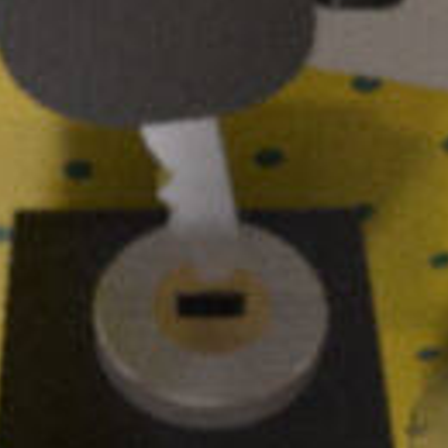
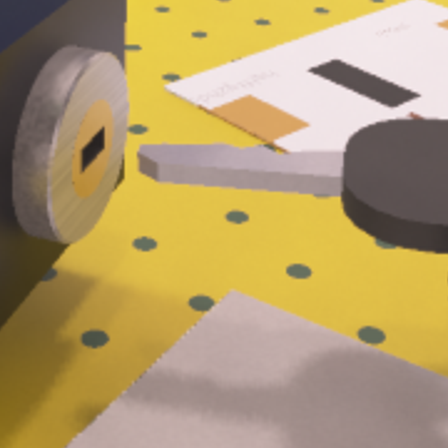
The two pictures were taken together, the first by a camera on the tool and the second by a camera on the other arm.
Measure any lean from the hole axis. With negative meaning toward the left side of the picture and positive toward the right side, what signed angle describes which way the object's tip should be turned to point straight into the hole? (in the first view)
-10°
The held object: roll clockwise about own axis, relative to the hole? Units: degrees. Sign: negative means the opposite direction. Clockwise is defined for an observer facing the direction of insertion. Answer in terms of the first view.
0
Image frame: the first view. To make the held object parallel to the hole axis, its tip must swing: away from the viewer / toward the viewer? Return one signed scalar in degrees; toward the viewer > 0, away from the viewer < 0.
+4
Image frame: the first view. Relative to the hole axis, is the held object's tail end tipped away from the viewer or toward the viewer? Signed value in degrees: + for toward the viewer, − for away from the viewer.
+4
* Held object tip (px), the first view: (213, 269)
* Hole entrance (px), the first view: (211, 305)
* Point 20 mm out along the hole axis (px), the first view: (219, 177)
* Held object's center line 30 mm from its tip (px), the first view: (165, 62)
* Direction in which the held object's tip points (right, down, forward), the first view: [0.17, 0.74, 0.64]
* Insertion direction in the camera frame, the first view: [0.00, 0.79, 0.62]
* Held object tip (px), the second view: (139, 157)
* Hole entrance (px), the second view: (93, 148)
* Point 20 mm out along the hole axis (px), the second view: (247, 181)
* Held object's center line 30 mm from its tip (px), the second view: (389, 176)
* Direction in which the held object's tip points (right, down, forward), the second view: [-0.98, -0.07, 0.17]
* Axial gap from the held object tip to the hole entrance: 6 mm
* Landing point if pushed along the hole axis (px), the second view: (93, 148)
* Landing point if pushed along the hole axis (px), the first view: (211, 305)
